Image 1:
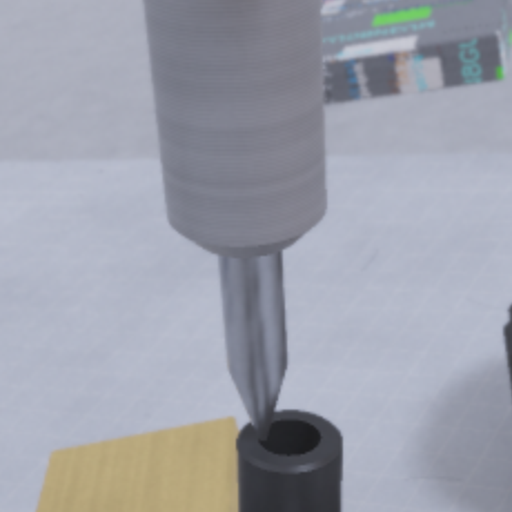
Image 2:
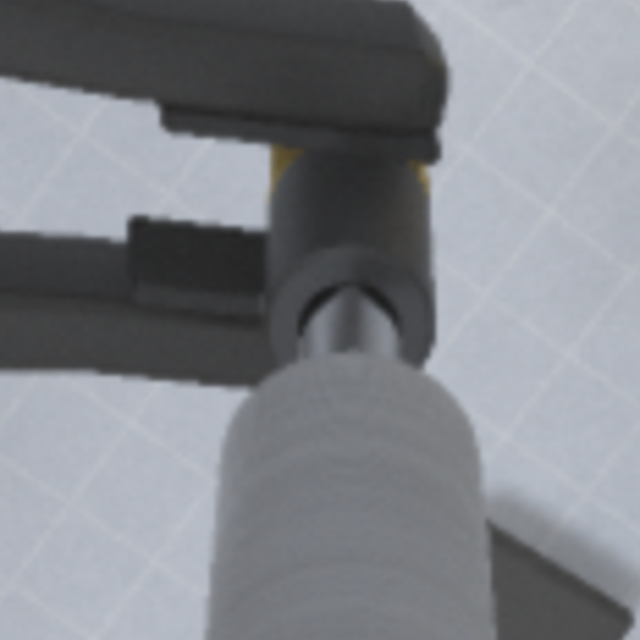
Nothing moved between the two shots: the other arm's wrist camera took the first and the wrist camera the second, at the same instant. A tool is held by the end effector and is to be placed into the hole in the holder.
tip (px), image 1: (262, 438)
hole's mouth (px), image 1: (289, 437)
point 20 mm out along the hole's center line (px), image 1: (288, 229)
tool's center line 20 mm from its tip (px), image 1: (248, 230)
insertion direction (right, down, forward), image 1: [0.01, 0.80, 0.60]
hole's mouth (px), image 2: (349, 329)
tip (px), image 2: (350, 290)
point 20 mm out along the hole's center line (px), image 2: (349, 511)
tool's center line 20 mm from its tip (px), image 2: (350, 454)
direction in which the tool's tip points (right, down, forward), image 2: [0.00, -0.46, 0.89]
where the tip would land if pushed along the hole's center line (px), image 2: (350, 288)
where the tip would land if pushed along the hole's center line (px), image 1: (262, 439)

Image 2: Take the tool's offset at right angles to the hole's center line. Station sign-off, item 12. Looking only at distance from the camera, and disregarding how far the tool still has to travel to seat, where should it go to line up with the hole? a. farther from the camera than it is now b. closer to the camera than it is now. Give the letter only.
a

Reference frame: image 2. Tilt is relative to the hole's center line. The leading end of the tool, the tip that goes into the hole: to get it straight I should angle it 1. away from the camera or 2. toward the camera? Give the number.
2

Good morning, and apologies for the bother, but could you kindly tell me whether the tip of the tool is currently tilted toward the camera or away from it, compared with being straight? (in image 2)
Away

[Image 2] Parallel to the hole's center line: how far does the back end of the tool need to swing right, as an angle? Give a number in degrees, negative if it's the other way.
0

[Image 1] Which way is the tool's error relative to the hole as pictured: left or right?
Left

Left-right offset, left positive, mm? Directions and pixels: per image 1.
2 mm
